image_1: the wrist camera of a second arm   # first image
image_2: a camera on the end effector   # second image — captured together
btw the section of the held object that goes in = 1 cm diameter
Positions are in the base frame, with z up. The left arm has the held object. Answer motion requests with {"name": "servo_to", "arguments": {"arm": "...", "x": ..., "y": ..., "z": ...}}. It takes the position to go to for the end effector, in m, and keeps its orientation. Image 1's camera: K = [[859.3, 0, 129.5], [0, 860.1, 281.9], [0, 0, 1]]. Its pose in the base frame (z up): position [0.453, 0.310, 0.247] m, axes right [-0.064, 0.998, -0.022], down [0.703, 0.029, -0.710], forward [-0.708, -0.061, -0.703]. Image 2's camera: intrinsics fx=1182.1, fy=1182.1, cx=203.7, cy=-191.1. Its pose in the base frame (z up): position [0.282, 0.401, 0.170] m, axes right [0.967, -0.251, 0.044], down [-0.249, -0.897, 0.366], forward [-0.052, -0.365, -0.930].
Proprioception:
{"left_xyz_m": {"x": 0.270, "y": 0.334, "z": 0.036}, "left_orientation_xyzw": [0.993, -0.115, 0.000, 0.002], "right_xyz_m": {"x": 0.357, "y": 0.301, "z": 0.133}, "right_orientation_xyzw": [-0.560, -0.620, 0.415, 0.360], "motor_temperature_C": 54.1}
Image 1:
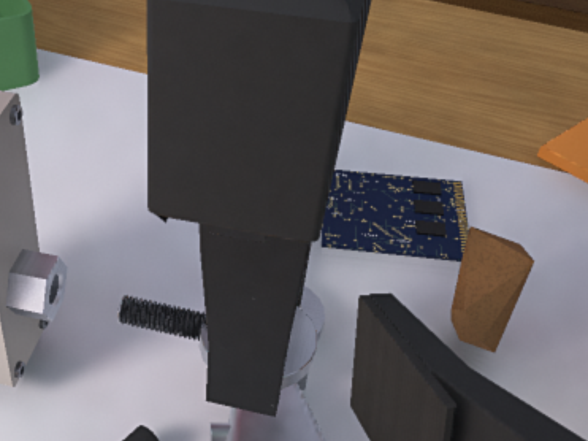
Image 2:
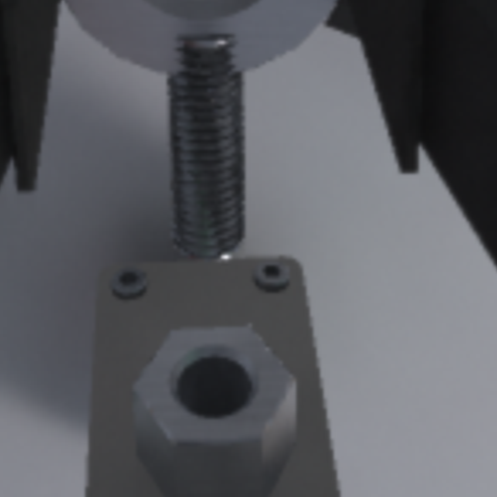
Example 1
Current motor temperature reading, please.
54.1 C
